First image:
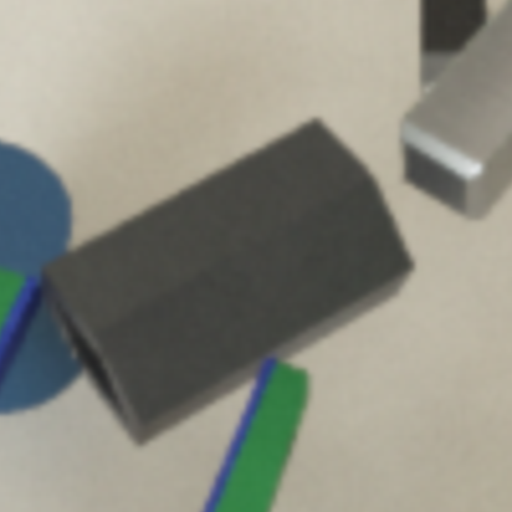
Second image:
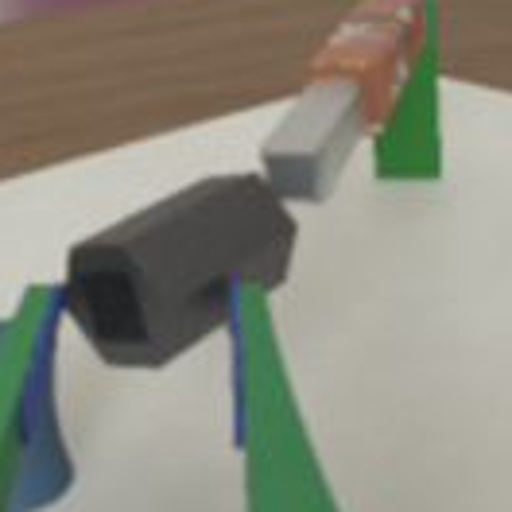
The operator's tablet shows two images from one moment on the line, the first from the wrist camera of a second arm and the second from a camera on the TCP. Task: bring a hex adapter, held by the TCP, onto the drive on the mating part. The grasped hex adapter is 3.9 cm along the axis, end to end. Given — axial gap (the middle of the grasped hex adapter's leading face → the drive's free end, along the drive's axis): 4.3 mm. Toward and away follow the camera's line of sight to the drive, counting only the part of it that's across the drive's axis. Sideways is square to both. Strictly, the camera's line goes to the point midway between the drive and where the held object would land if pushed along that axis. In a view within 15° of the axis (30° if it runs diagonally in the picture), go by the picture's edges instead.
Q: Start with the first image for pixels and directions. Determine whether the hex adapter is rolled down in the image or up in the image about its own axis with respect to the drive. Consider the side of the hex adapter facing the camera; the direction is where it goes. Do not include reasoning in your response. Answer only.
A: up
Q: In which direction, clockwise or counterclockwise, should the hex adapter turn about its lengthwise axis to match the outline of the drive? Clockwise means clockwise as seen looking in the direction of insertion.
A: clockwise
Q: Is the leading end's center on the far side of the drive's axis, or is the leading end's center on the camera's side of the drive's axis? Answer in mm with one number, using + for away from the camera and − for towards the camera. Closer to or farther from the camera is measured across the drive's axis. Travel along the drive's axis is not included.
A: 11.8
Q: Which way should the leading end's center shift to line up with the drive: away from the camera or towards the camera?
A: towards
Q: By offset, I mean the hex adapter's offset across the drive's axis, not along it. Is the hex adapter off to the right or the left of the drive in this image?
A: The left
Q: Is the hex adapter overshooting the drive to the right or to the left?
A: left
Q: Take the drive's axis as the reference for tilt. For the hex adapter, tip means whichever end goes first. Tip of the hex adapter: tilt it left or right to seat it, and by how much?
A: Left by 18.5°
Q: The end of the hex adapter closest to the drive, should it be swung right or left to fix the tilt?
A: It should be swung left.
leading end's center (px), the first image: (359, 206)
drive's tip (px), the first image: (434, 179)
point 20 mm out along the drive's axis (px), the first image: (336, 293)
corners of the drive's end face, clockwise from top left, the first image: (399, 134), (469, 177), (469, 222), (401, 181)
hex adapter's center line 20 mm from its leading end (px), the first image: (225, 282)
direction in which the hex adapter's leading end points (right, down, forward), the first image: [0.79, -0.49, 0.36]
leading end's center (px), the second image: (246, 228)
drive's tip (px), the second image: (291, 177)
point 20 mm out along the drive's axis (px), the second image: (265, 216)
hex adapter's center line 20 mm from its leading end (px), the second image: (182, 266)
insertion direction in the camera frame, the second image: [0.30, -0.38, 0.87]
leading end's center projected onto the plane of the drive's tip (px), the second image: (252, 219)
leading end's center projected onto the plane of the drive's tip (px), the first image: (379, 183)
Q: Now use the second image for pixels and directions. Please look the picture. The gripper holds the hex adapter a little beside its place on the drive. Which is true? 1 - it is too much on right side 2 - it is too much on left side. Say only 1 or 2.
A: 2
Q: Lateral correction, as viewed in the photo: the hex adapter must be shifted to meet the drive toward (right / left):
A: Right
